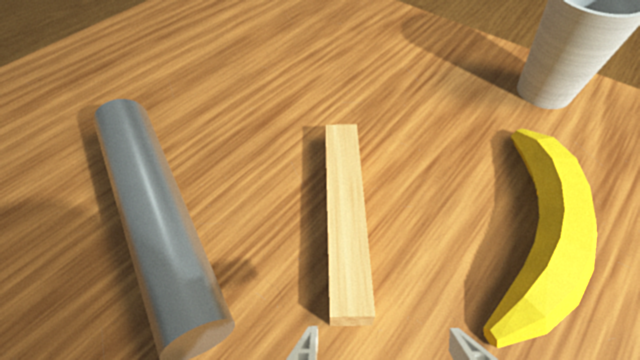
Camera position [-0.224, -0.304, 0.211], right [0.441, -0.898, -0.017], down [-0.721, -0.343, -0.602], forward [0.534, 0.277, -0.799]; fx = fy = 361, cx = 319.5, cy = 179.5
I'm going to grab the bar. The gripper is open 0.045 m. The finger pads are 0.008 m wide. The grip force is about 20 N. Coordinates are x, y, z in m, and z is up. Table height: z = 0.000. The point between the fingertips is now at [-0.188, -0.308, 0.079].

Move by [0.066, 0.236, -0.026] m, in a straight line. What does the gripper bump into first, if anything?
Nothing

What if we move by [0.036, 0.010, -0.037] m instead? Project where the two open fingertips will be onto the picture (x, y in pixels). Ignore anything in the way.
[332, 277] and [425, 278]

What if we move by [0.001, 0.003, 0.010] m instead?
[310, 324] and [449, 326]

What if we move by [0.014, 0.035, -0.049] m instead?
[269, 302] and [359, 303]

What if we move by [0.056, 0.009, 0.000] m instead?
[355, 203] and [459, 204]

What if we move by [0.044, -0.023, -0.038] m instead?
[403, 291] and [499, 292]

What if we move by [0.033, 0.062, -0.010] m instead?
[229, 213] and [326, 213]
